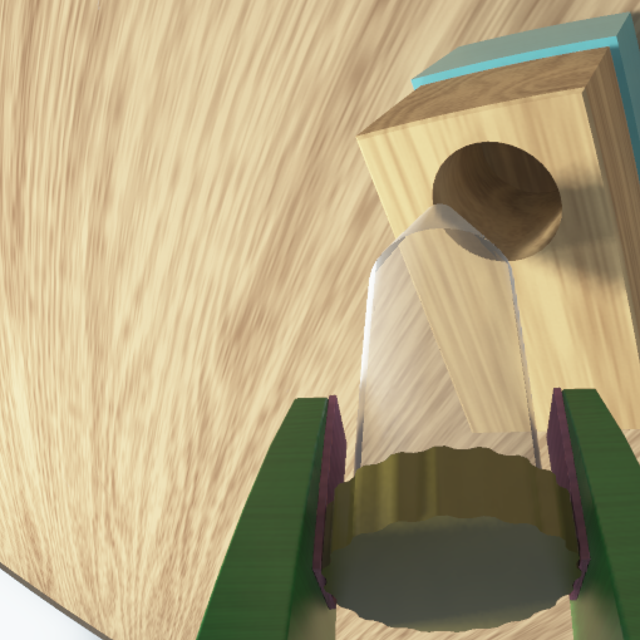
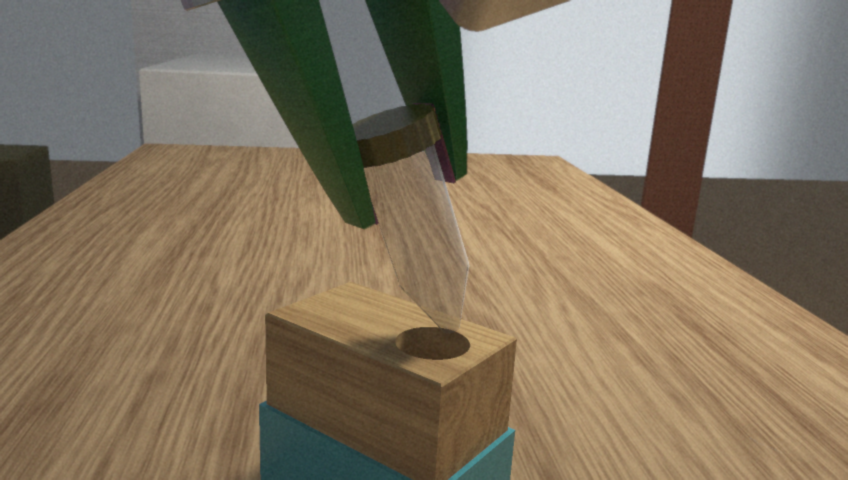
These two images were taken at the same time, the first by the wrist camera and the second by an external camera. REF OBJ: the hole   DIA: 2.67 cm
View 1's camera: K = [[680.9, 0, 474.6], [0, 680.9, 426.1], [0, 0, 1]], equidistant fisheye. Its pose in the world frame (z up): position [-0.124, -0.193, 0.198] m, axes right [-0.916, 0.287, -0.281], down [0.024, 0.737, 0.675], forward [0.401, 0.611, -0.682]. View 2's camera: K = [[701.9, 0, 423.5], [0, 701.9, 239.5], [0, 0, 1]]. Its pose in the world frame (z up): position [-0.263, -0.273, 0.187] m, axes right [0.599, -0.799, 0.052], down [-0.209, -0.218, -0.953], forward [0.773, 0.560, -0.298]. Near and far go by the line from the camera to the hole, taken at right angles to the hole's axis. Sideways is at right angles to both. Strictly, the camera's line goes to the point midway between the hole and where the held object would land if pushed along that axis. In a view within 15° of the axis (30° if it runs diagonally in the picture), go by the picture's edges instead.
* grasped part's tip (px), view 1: (439, 217)
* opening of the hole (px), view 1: (495, 203)
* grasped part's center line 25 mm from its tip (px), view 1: (442, 294)
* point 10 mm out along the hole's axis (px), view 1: (481, 225)
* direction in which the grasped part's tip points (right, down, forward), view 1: [-0.05, -0.77, 0.63]
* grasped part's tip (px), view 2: (451, 328)
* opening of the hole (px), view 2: (432, 342)
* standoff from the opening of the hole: 1.3 mm
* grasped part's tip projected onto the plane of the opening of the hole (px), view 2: (451, 331)
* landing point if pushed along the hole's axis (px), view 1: (441, 214)
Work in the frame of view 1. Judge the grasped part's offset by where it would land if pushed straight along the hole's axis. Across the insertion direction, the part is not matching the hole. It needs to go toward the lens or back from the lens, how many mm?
Toward the lens, 9.2 mm.
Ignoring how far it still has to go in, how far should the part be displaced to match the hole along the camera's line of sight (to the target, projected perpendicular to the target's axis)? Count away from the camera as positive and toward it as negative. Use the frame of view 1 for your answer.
-9.2 mm
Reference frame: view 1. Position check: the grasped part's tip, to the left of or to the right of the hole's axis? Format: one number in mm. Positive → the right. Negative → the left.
-7.8
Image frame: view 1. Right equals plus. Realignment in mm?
7.8 mm
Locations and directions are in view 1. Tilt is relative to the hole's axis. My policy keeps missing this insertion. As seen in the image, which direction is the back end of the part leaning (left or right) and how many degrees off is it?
Right, 20 degrees
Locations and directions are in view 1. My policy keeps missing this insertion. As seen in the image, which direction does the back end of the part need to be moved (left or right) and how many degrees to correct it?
Left, 20 degrees
